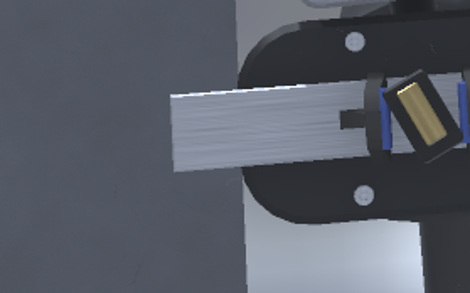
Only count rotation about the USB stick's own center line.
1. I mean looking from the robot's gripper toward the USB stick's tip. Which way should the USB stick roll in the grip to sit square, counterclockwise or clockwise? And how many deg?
counterclockwise, 27°
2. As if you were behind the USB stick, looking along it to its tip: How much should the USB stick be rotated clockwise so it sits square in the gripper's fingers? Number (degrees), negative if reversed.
-27
